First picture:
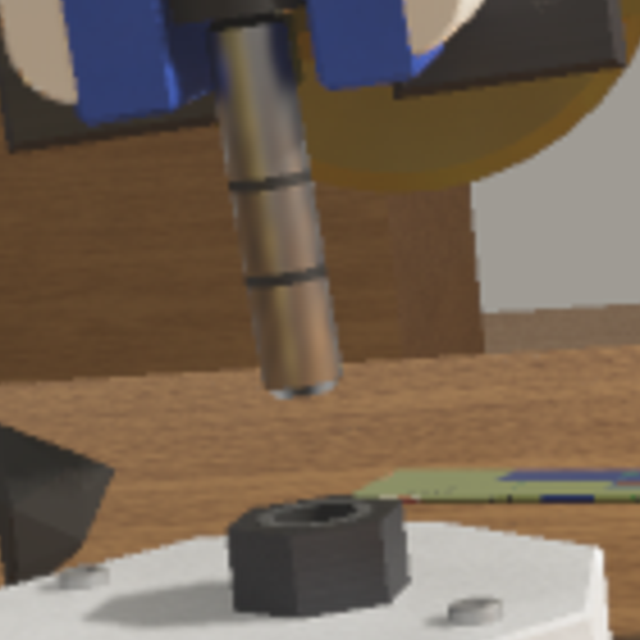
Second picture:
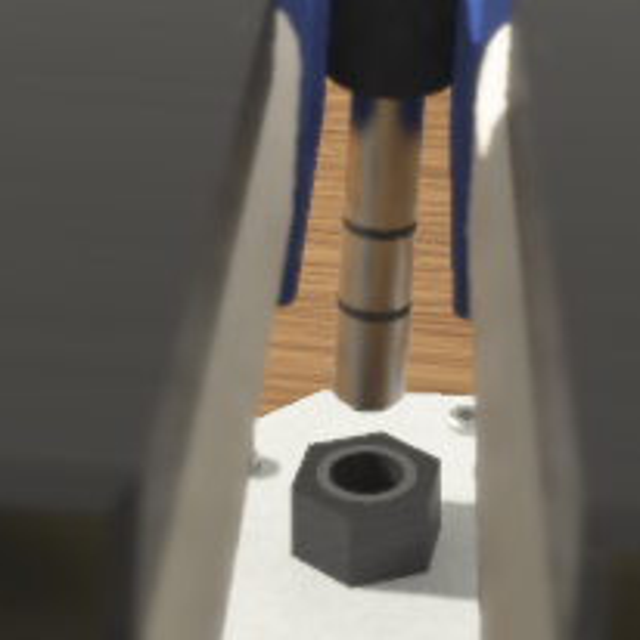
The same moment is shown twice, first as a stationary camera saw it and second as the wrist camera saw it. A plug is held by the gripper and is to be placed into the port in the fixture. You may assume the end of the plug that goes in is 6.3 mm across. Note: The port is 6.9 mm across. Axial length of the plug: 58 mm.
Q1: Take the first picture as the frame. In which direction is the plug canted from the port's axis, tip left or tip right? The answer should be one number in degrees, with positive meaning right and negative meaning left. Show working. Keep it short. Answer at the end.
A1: Tip at x=304, y=392
20 mm back along its center line: x=263, y=142
If it were straight, that would be at x=278, y=140
The difference has a component of 14.7 px left
At about 13.0 px/mm, that's 14.7 / 13.0 = 1.1 mm
Its rear end leans asin(1.1 / 20) = 3° that way, so its tip points right
So: 3

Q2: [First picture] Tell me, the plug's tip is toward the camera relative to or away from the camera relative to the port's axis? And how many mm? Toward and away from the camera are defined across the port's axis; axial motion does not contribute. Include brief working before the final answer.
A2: The first picture: tip at x=304, y=392, port at x=314, y=514
The second picture: tip at x=367, y=399, port at x=366, y=473
Let g be the gap along the axis, d the offset away from the first picture's camera, and s the offset to the right in the first picture
s ≈ 0.2 mm
In the first picture it looks 9.7 mm out along the axis: 0.98 g + 0.21 d = 9.7
In the second picture it looks 6.0 mm out along the axis: 0.85 g - 0.53 d - 0.05 s = 6.0
Solving: g = 9.2 mm, d = 3.4 mm
So: Away, 3.4 mm

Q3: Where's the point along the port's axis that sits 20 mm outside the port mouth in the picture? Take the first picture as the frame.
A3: x=288, y=262

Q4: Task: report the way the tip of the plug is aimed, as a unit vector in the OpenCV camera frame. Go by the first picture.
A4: [0.14, 0.97, 0.18]

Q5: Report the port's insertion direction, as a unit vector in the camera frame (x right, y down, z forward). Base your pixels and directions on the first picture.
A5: [0.08, 0.98, 0.18]

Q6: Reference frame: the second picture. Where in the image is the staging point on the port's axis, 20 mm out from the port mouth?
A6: x=367, y=266

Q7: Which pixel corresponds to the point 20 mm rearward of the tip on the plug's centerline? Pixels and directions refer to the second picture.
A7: x=382, y=185

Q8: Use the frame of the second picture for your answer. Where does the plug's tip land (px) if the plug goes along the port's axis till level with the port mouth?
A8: x=367, y=494

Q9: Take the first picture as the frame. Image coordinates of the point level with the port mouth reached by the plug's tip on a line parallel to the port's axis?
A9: x=316, y=505

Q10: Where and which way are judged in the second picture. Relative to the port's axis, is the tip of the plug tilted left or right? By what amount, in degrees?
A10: Left, 3°

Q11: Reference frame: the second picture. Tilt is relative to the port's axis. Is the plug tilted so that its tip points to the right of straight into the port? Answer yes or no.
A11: no
